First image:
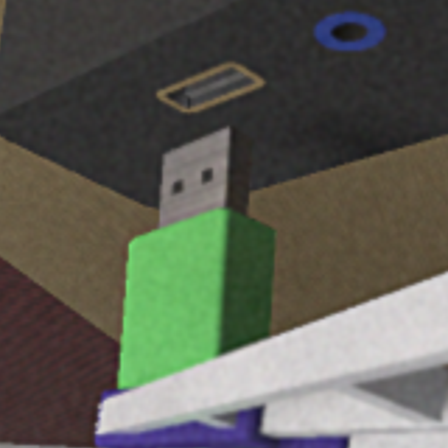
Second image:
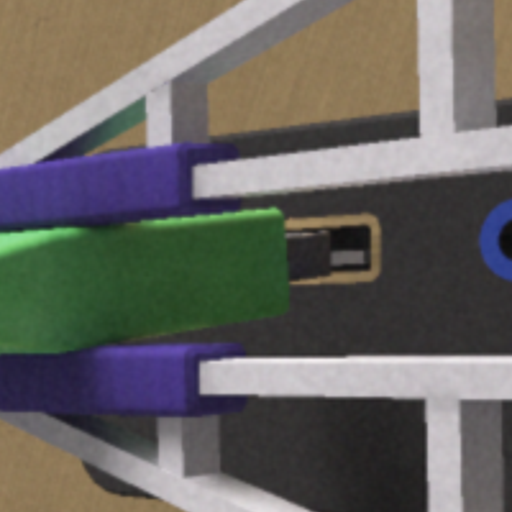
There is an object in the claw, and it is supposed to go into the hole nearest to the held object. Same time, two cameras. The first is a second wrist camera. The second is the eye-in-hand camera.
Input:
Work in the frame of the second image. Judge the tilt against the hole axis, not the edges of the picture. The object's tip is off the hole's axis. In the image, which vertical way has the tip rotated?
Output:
Up
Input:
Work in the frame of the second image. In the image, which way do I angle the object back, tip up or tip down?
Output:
Tip down
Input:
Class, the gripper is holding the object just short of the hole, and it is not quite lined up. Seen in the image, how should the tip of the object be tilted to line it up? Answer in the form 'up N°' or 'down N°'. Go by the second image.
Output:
down 2.2°
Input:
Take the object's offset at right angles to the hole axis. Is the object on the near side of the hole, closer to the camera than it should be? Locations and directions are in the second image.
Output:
Yes
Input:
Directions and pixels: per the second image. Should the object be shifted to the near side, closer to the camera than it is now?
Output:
No
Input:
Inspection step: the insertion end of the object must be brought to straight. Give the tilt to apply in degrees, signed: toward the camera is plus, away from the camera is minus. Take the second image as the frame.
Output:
2.7°
